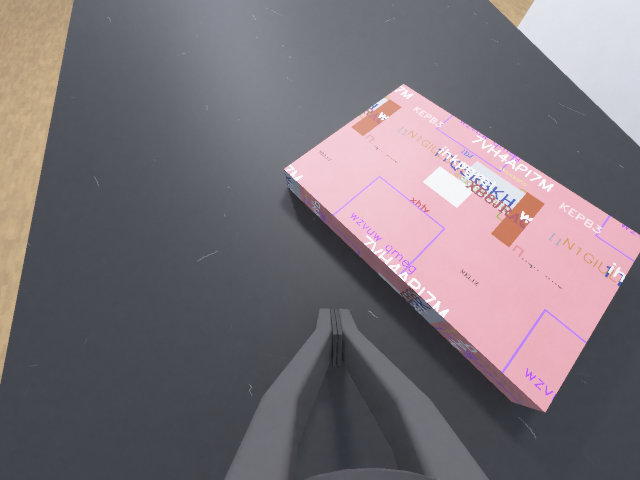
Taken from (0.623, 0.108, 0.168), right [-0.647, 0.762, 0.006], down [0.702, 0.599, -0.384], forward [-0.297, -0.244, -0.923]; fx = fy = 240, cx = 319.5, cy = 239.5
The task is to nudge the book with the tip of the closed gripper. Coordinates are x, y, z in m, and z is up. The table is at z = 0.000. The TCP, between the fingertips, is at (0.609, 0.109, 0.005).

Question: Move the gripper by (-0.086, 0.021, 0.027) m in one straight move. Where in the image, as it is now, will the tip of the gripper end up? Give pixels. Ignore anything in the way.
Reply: (448, 231)

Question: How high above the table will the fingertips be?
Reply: 0.031 m

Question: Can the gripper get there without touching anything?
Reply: No.
